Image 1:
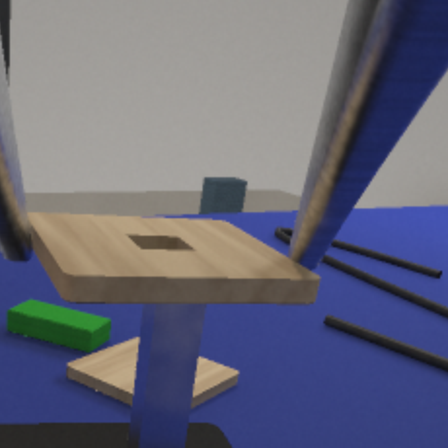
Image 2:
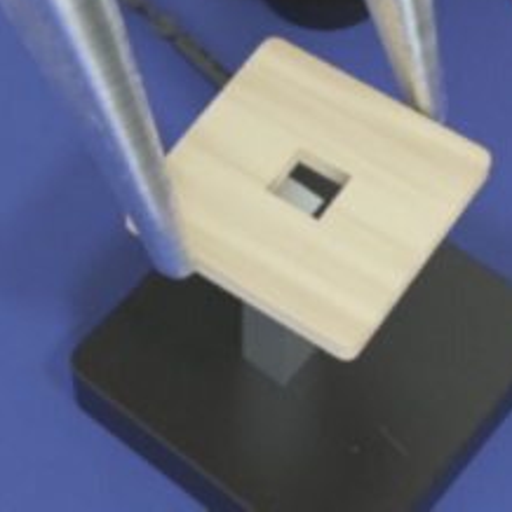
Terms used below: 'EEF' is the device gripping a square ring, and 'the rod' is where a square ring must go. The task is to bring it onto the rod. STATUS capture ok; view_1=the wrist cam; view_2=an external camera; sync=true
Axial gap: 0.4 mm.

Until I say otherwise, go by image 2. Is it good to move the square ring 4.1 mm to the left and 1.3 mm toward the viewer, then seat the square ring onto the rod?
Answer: Not yet. Roll the square ring 5° clockwise, as seen from its tail end. Then make that move, and guide it straight on.

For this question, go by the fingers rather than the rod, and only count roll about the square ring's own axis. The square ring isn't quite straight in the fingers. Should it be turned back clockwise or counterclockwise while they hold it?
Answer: It should be turned back clockwise, 18 degrees.

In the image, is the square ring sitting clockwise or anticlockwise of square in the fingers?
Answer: anticlockwise
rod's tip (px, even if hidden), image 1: (178, 272)
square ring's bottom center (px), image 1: (157, 266)
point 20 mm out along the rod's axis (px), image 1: (192, 163)
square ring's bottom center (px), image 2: (307, 197)
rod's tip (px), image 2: (283, 204)
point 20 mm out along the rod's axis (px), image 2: (284, 137)
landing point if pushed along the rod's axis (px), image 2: (307, 198)
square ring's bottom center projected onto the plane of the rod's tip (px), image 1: (157, 267)
